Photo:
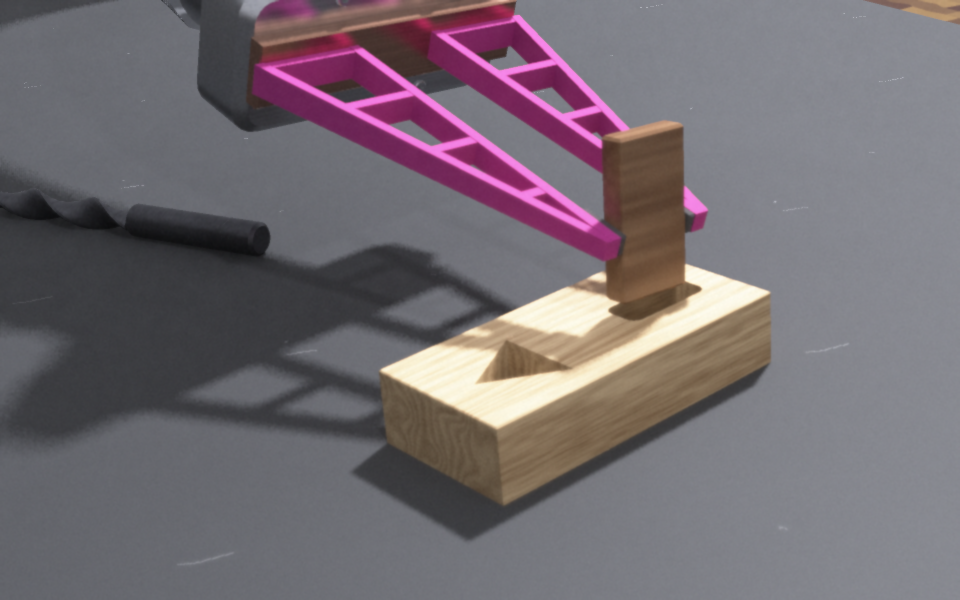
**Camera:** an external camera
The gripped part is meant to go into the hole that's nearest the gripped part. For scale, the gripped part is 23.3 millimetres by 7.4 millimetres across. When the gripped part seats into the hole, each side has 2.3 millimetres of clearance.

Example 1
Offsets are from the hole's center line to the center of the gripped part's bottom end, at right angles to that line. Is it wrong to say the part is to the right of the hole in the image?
Yes

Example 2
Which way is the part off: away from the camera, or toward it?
toward

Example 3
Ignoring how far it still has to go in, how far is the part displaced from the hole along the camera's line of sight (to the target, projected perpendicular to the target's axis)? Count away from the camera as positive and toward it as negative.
-3 mm

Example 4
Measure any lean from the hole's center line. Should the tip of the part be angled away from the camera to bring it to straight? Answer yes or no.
yes

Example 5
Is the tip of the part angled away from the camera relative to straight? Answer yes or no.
no

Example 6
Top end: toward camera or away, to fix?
toward
